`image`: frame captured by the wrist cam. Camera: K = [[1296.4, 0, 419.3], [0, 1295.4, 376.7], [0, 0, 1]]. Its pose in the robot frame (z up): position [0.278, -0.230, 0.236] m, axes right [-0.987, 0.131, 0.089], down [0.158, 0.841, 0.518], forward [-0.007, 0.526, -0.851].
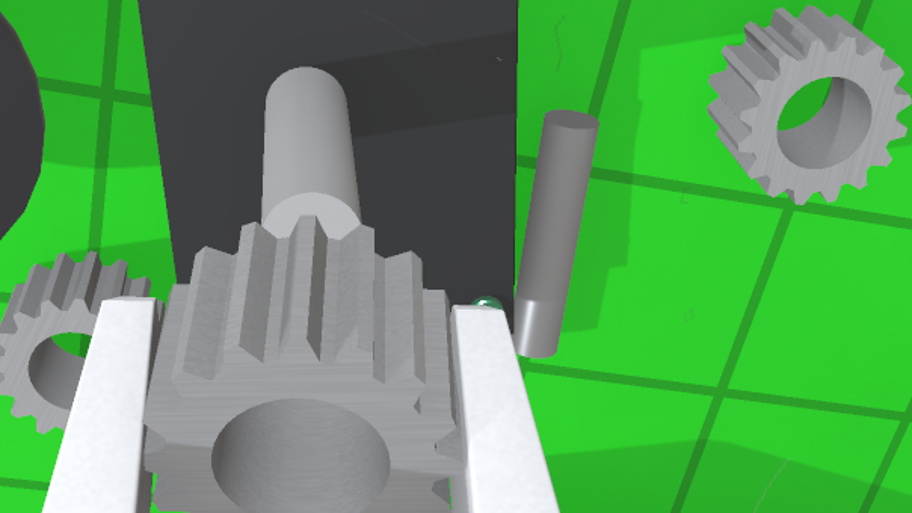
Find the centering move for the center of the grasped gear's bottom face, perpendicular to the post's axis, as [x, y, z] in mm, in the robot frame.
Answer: [0.1, 5.6, 0.0]

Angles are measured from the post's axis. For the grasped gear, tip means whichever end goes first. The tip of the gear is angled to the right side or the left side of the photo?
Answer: It is angled to the right side.

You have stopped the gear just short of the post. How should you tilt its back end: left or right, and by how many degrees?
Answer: Right, 4°

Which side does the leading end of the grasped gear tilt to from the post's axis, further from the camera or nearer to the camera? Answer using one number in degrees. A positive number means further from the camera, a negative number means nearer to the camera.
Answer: -9

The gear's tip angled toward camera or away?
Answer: toward

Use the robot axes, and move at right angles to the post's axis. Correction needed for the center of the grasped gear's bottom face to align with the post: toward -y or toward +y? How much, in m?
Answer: +y, 0.0056 m

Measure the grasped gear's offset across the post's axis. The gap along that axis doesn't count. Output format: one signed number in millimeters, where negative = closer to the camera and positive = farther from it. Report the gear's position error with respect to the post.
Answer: -5.6

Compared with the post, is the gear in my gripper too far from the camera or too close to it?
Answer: It's too close to the camera.
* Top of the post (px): (312, 239)
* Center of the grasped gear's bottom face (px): (310, 336)
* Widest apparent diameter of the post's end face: 102 px
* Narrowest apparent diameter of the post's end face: 92 px
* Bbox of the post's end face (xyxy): [261, 192, 363, 285]
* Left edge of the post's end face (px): (261, 241)
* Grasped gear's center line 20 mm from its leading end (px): (301, 464)
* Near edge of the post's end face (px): (310, 192)
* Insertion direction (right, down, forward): [-0.09, -0.52, 0.85]

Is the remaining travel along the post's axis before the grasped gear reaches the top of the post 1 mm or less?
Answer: No
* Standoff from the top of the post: 0.0367 m
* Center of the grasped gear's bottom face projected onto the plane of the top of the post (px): (305, 202)
